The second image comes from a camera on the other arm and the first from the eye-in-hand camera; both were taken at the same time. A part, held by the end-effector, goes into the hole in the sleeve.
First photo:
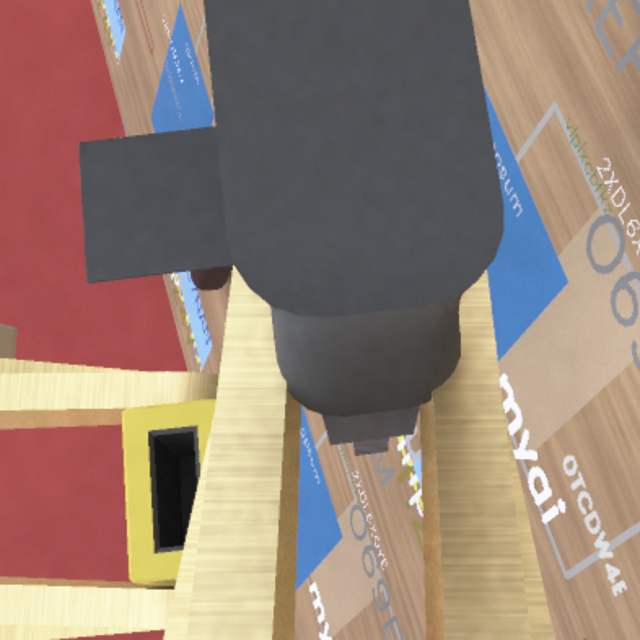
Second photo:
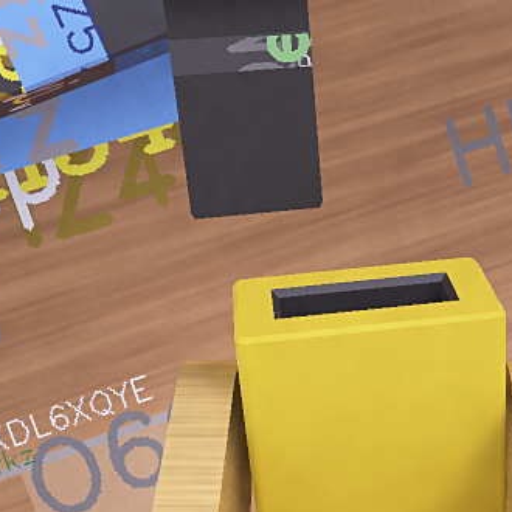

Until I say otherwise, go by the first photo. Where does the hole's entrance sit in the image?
(176, 488)
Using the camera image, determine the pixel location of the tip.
(364, 403)
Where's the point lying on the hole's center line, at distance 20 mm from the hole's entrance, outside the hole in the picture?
(148, 470)
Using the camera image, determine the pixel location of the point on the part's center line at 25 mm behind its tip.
(362, 366)
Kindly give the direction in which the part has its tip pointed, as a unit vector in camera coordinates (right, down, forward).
[-0.01, 0.30, 0.96]
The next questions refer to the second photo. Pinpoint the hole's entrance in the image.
(363, 294)
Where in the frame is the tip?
(256, 206)
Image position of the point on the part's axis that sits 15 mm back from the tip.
(241, 61)
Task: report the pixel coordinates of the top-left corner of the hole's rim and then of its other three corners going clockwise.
(278, 291), (440, 275), (451, 298), (281, 315)
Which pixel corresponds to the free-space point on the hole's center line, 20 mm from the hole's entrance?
(347, 57)
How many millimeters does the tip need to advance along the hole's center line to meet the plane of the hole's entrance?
0.2 mm
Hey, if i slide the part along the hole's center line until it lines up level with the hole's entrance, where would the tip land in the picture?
(257, 208)
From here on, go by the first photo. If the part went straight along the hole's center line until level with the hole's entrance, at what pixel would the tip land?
(364, 403)
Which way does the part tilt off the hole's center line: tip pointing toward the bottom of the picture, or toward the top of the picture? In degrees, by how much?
0°
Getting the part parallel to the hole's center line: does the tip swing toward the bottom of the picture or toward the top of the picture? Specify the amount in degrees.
0°
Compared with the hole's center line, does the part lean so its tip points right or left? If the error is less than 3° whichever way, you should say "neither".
neither
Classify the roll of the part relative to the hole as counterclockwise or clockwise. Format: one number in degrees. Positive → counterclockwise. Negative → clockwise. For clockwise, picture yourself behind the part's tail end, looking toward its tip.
1
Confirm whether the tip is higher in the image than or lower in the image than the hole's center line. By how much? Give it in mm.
higher, 10.9 mm
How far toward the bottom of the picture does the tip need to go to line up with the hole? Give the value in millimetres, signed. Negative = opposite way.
10.9
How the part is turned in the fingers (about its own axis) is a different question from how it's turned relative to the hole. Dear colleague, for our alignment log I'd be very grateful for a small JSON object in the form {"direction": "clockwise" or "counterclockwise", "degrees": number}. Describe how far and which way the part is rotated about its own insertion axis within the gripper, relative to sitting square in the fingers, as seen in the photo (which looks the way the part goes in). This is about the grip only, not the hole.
{"direction": "counterclockwise", "degrees": 7}
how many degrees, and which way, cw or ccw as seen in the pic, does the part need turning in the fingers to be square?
7° cw
